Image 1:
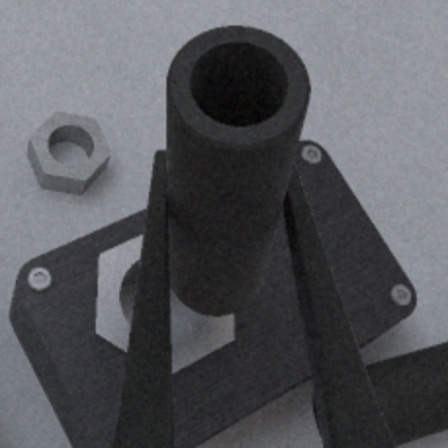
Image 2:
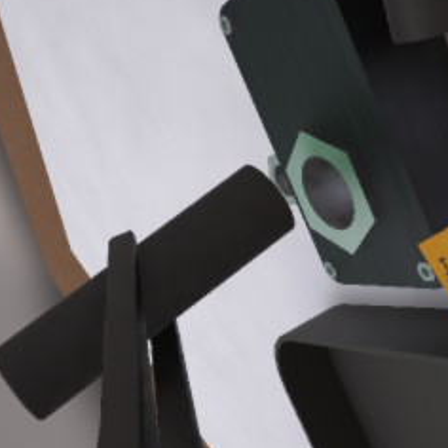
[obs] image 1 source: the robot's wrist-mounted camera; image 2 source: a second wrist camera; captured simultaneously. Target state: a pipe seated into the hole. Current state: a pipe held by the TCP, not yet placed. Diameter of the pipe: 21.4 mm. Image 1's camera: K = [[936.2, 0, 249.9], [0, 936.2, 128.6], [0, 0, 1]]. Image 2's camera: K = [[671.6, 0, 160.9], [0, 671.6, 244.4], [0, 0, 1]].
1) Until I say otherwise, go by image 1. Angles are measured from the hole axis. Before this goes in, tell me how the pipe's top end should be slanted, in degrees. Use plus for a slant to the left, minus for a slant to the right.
-12°

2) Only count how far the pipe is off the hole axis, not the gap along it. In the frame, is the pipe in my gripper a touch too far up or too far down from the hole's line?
up

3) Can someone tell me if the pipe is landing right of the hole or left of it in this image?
It's landing right of it.
